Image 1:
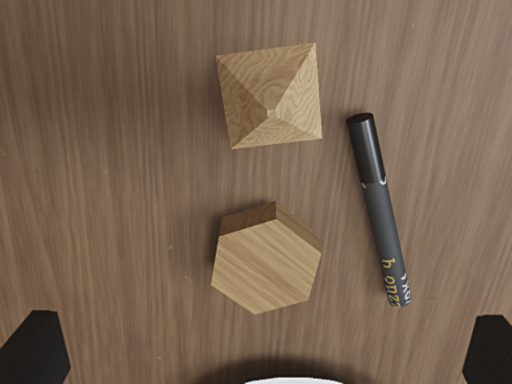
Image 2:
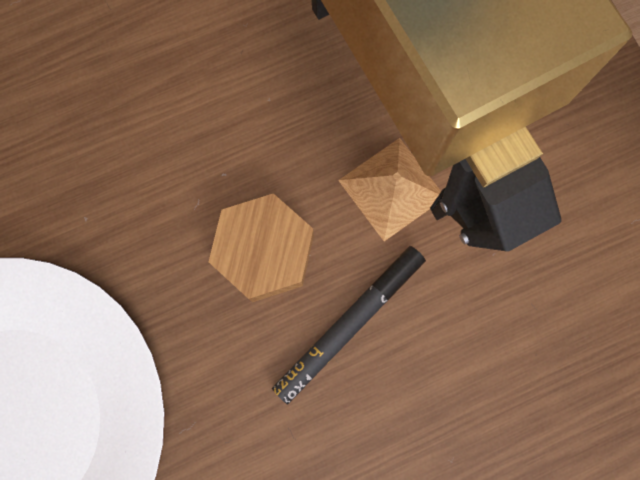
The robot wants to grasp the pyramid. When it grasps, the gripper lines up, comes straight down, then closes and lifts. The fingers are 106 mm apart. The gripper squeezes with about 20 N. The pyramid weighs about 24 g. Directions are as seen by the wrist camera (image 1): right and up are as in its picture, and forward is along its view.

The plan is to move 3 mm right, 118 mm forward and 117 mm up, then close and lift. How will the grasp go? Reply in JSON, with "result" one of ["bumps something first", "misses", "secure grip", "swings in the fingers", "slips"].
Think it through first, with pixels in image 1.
Open fingertips: [166, 45] and [367, 45]
Their height above the table: 20 mm
Way in: clear.
Between the pads: nothing. They close 10 mm to the side of it.
Answer: {"result": "misses"}

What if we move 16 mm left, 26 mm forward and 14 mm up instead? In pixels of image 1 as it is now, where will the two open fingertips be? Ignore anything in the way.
[51, 270] and [379, 273]

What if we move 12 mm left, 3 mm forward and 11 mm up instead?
[26, 296] and [419, 300]
